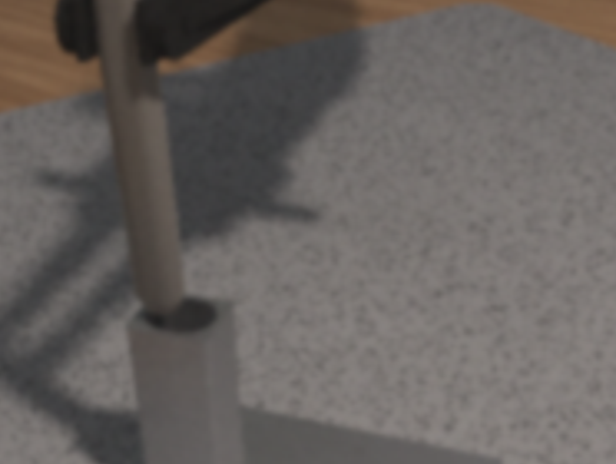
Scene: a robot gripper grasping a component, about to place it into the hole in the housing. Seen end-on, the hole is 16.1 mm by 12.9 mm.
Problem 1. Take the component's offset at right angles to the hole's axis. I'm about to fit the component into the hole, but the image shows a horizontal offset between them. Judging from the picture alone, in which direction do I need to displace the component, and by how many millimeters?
Right, 4 mm.
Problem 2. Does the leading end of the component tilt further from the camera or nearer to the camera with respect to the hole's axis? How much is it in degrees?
2 degrees nearer
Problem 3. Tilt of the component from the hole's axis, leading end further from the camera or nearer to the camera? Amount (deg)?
2 degrees nearer
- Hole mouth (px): [180, 314]
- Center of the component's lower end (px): [162, 307]
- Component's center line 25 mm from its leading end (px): [147, 203]
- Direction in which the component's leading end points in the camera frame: [0.06, 0.84, 0.54]
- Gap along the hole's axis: 2 mm
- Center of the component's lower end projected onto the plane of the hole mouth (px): [163, 317]
